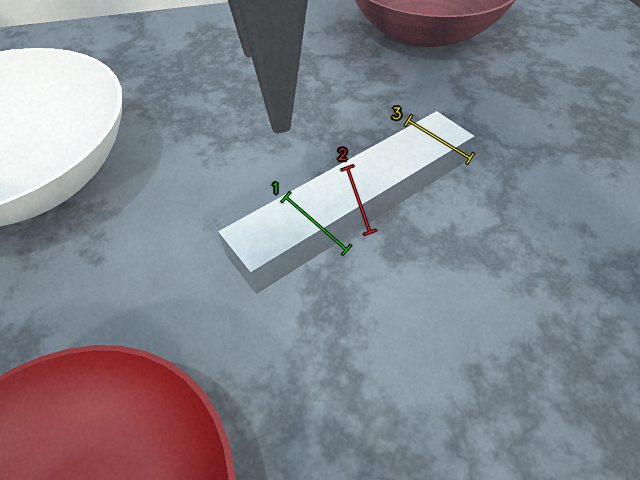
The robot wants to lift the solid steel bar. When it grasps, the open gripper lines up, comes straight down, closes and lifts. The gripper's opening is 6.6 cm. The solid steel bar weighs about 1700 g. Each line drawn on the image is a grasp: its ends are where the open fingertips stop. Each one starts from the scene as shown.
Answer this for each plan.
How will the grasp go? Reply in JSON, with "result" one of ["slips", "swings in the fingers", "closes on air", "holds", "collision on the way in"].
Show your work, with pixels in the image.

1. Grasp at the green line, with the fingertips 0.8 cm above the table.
Open fingertips: [285, 197] and [346, 249]
Way in: clear.
The fingers overlap it by 1.9 cm from their tips.
Width at the pads: 4.0 cm
Once gripped, the pads press on it about 5° from head-on.
Weight: about 1700 g
Center of mass: [356, 192], 3.9 cm horizontally from the middle of where it's gripped
That's more twist than the pads can resist.
Answer: {"result": "swings in the fingers"}

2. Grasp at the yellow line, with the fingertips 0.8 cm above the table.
Open fingertips: [408, 120] and [470, 158]
Way in: clear.
The fingers overlap it by 1.9 cm from their tips.
Width at the pads: 4.0 cm
Once gripped, the pads press on it head-on.
Weight: about 1700 g
Center of mass: [356, 192], 10.1 cm horizontally from the middle of where it's gripped
That's more twist than the pads can resist.
Answer: {"result": "swings in the fingers"}
